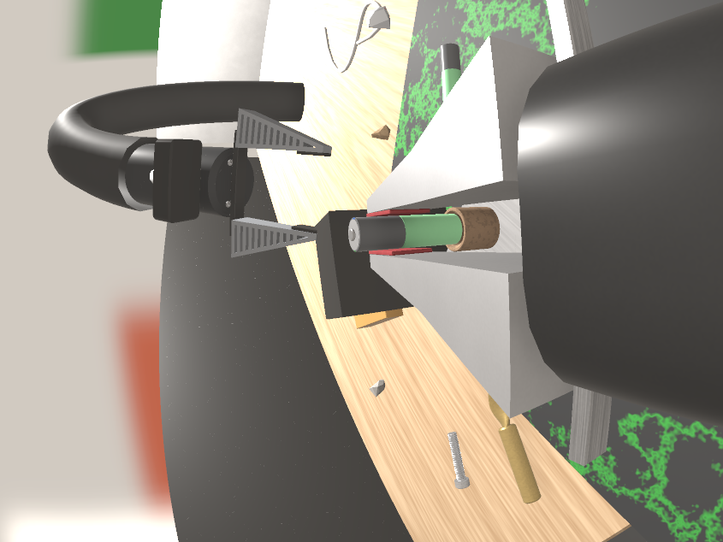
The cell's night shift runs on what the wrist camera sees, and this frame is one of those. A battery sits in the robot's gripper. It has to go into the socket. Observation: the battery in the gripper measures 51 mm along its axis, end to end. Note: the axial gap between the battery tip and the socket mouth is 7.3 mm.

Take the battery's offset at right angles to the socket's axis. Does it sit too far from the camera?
No.

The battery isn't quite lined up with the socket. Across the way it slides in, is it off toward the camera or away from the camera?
toward

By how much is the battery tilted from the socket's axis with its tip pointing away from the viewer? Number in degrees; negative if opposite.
0.0
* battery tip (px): [454, 228]
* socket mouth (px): [452, 229]
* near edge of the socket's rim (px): [462, 229]
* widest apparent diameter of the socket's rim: 32 px
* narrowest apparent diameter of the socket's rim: 18 px
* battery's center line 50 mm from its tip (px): [353, 234]
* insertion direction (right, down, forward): [0.86, -0.07, 0.50]
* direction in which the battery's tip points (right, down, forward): [0.86, -0.07, 0.50]
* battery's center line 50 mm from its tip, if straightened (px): [353, 234]
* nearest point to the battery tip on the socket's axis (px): [440, 230]
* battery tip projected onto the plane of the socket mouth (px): [466, 228]
